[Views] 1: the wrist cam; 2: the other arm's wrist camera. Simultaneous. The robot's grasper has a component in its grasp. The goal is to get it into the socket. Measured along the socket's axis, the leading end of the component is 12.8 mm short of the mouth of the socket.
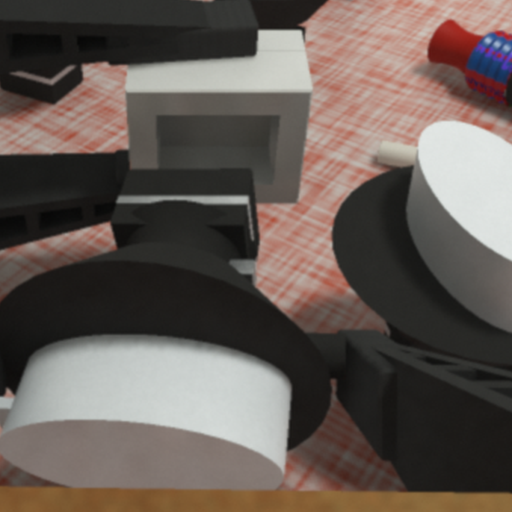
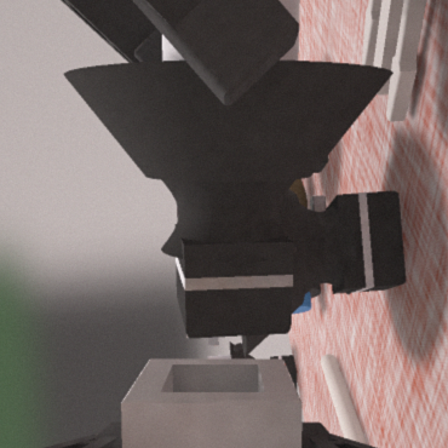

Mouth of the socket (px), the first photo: (216, 151)
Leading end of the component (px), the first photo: (196, 201)
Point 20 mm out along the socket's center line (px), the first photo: (218, 215)
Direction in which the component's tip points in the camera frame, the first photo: [0.18, -0.66, 0.73]
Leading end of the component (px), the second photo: (229, 317)
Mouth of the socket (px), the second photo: (214, 376)
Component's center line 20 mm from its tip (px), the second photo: (228, 214)
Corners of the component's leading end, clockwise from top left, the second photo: (179, 303), (262, 299), (287, 333), (188, 338)
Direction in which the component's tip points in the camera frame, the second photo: [0.00, 0.96, 0.28]
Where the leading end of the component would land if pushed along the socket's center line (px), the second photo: (229, 381)
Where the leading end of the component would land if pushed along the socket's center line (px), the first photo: (196, 161)

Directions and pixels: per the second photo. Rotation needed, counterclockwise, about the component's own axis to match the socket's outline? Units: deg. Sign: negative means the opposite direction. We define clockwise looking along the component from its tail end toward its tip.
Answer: -8

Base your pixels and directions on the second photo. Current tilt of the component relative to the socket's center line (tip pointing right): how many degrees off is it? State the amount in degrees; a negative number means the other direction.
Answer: 0

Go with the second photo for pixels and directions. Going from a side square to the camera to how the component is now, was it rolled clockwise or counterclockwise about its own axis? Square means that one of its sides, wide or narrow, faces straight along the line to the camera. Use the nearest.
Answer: Counterclockwise

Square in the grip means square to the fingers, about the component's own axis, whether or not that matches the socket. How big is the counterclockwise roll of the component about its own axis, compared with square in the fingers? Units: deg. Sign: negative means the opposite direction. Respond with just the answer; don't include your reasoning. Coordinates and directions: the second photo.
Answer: 8

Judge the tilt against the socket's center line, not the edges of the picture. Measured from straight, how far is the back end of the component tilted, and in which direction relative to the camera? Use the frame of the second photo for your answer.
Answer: 9°, toward the camera

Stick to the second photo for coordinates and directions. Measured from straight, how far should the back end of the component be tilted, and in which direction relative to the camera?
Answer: 9°, away from the camera

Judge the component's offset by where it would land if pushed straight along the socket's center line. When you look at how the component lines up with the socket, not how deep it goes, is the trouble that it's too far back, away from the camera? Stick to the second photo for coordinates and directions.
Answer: No

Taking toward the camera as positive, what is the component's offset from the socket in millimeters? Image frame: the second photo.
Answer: 4.5 mm

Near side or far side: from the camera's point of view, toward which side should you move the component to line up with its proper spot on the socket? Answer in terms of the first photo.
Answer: Near side

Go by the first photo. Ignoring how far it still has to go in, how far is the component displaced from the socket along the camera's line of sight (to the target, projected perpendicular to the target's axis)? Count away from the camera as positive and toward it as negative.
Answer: +2.9 mm
